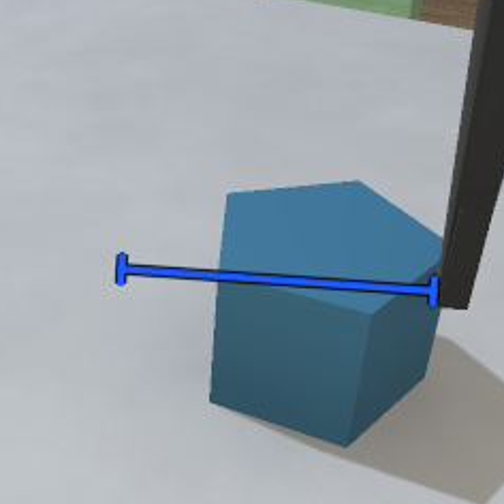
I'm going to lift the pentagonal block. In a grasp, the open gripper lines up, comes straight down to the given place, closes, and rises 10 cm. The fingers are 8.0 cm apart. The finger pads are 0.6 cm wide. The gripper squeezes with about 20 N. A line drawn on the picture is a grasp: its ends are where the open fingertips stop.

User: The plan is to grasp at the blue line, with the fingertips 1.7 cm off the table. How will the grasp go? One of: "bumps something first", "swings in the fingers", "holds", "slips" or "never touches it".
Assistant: holds
